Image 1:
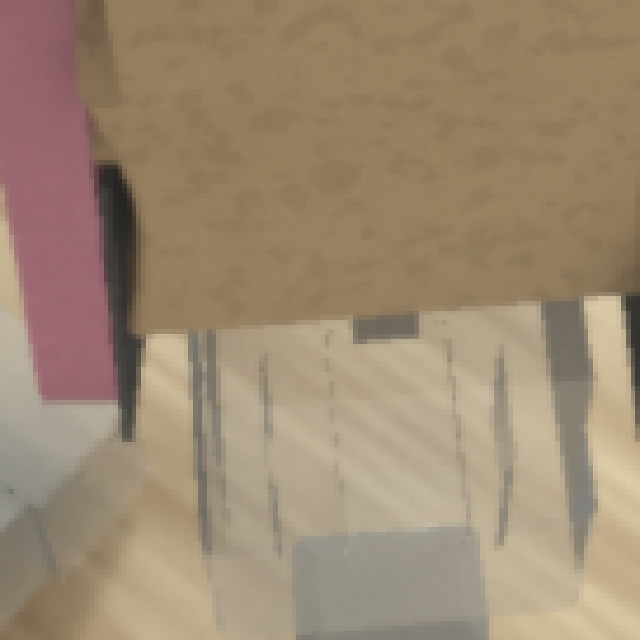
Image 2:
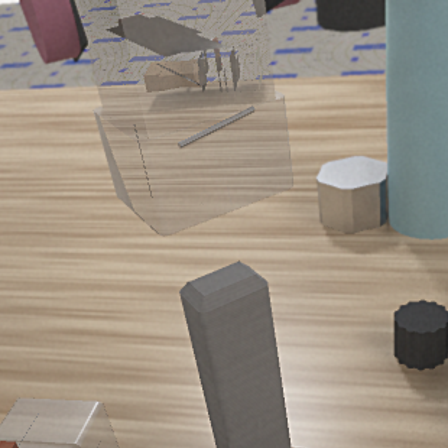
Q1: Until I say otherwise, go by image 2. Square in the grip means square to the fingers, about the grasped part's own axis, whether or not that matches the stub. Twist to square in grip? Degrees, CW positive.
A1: +5°
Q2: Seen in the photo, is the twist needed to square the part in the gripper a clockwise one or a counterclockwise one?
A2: It's a clockwise twist.
